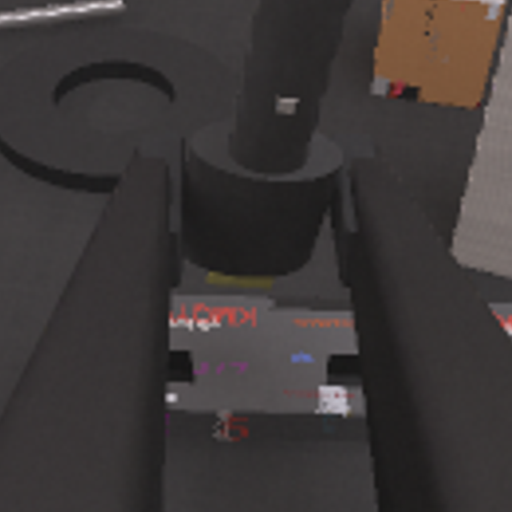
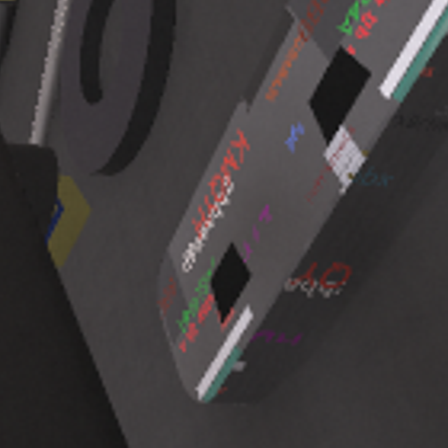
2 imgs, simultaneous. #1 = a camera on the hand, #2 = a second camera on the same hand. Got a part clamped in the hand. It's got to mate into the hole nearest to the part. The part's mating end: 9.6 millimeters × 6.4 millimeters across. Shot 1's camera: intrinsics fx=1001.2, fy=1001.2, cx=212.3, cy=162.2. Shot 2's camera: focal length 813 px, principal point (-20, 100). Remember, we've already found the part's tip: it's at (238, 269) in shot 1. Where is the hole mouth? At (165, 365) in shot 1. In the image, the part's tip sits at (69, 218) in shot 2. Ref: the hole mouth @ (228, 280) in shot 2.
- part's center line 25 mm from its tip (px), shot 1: (265, 157)
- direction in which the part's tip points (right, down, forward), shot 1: [-0.12, 0.66, 0.74]
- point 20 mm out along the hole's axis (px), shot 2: (83, 268)
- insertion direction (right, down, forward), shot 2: [0.98, 0.12, 0.18]
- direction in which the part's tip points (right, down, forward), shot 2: [0.93, 0.09, 0.35]
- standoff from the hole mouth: 25.2 mm
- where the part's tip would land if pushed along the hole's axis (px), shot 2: (266, 237)
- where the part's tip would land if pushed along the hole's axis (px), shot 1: (230, 378)

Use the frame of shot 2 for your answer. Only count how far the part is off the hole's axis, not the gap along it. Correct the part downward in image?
Yes

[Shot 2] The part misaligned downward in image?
No

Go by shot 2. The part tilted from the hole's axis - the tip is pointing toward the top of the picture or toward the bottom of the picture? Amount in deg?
3.2 degrees up

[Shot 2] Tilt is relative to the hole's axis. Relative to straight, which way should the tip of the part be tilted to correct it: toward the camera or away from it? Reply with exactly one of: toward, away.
toward

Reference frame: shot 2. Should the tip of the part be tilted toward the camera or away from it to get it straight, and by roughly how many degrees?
Toward the camera, 9.8°

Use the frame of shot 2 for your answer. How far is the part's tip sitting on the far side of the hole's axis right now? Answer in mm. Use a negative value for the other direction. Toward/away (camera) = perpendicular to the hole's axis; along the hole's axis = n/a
-9.1

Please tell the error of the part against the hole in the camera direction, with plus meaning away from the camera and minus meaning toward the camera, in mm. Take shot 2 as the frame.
-9.1 mm
